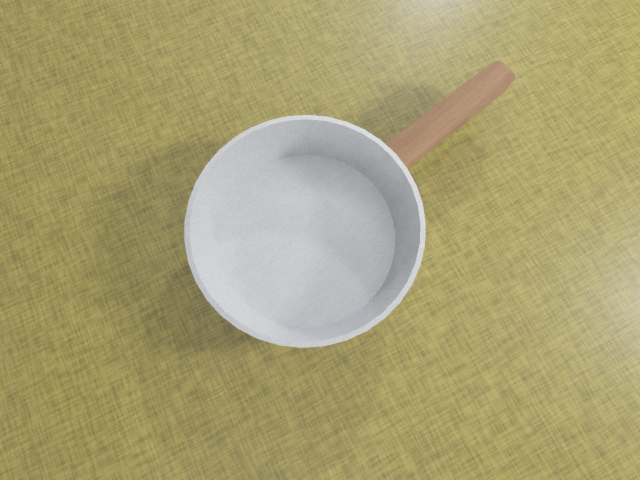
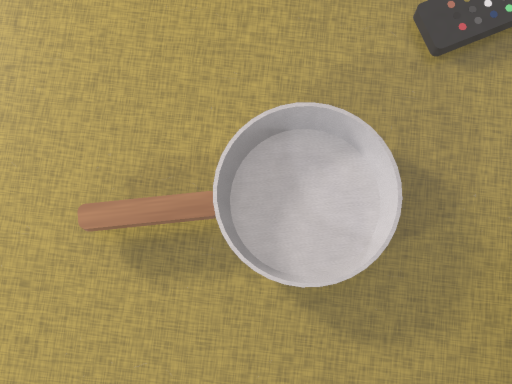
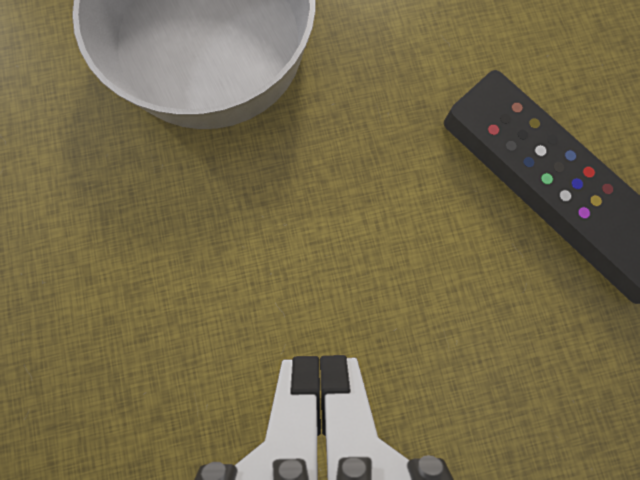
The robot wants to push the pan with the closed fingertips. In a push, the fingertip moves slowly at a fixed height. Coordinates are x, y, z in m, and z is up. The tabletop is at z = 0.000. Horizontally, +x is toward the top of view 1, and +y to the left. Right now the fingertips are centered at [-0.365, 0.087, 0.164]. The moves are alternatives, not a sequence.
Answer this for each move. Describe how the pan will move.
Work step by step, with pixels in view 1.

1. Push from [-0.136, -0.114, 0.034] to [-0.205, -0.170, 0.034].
Center of mass: [315, 226]
Path: [302, 99] to [380, 186]
Looking along the push, its line passes 0.051 m left of the center of mass.
Pushing on the left turns it clockwise.
Answer: It slides, and turns clockwise by about 35° (seen from above).

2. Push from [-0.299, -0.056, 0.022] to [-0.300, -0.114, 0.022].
Center of mass: [315, 226]
Path: [214, 322] to [300, 325]
Looking along the push, its line passes 0.072 m right of the center of mass.
Pushing on the right turns it counterclockwise.
Answer: It slides, and turns counterclockwise by about 25° (seen from above).

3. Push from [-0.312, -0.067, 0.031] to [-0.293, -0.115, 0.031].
Center of mass: [315, 226]
Path: [226, 343] to [301, 313]
Looking along the push, its line passes 0.056 m right of the center of mass.
Pushing on the right turns it counterclockwise.
Answer: It slides, and turns counterclockwise by about 15° (seen from above).
